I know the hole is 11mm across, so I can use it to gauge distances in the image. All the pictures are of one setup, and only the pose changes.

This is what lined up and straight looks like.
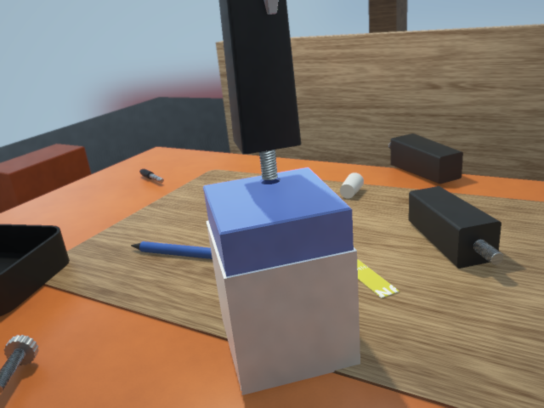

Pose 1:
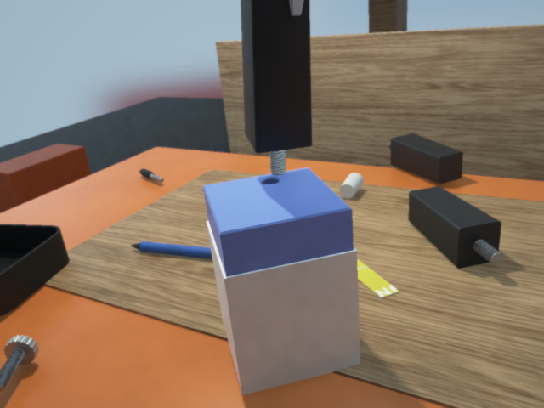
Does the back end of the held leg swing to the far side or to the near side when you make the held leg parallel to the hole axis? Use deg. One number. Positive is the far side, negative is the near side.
7

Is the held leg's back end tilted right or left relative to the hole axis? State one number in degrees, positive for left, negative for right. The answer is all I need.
-4

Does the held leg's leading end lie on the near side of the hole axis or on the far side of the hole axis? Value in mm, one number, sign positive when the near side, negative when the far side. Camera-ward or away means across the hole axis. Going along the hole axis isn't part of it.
-11.8

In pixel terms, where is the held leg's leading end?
(278, 171)

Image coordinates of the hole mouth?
(270, 180)

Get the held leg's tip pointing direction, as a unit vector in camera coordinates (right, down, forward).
[0.03, 0.86, 0.51]

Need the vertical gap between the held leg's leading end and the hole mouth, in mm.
0.8 mm

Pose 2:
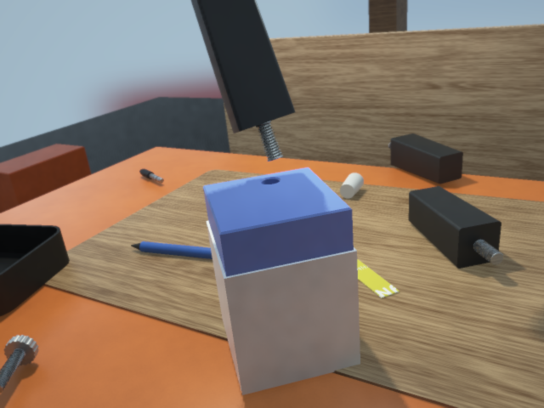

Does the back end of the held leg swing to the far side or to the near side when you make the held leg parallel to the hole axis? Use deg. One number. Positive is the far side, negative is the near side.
-13

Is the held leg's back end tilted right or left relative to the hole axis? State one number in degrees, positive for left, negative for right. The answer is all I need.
13

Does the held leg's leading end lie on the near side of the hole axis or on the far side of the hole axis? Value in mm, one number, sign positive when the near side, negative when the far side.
-2.2

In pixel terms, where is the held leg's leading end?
(275, 159)

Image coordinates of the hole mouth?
(270, 180)

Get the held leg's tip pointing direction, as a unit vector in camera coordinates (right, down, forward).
[0.32, 0.93, 0.17]

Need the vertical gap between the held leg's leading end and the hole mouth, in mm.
12.4 mm

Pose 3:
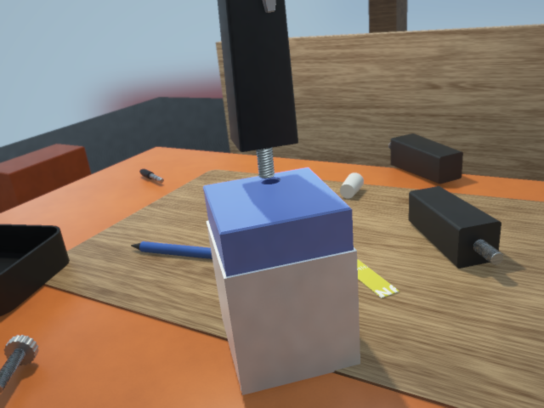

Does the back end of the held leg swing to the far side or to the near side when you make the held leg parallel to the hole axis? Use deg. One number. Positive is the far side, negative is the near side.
0

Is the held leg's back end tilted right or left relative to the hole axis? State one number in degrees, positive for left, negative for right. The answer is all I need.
-1

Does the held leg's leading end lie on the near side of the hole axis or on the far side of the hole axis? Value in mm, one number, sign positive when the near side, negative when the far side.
-1.1

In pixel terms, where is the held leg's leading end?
(266, 176)

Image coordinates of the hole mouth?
(270, 180)

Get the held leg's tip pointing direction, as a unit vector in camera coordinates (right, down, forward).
[0.09, 0.91, 0.40]

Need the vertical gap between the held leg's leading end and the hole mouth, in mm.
2.7 mm

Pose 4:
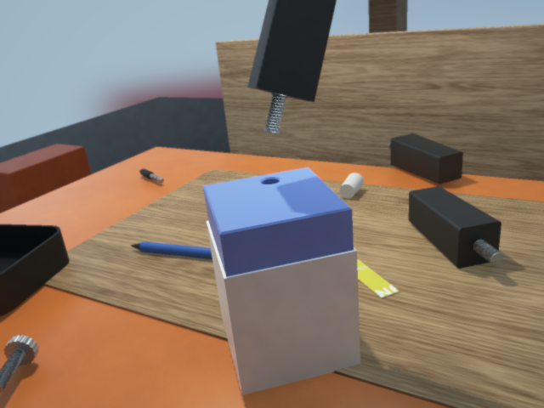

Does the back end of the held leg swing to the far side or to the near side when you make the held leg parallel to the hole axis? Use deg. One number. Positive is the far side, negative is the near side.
-11

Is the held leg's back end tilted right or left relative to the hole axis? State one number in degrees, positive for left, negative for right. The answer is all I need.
-19

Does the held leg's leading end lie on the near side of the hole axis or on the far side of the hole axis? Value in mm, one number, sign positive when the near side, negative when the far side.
-2.8

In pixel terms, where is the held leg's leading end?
(270, 132)

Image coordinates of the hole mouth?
(270, 180)

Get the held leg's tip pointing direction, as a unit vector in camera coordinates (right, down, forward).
[-0.23, 0.95, 0.21]

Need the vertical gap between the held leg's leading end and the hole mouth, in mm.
28.6 mm

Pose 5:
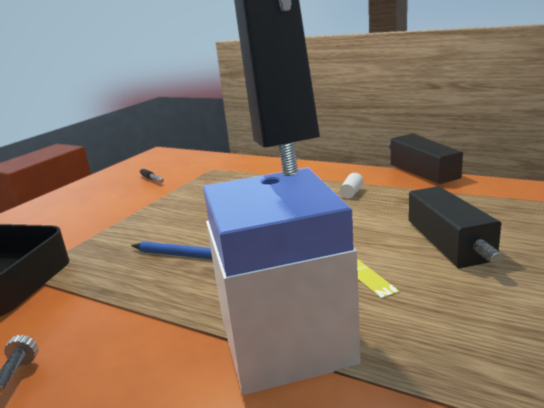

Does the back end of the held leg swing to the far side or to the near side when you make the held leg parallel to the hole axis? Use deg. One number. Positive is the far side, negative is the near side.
-6

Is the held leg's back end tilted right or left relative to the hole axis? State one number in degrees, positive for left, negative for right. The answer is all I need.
3

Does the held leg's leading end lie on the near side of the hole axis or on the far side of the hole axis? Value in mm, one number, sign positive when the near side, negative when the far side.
-6.6

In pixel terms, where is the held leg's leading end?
(290, 173)

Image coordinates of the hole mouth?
(270, 180)

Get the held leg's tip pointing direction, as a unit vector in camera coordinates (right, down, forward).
[0.15, 0.94, 0.30]

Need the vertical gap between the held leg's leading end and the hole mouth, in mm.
0.7 mm
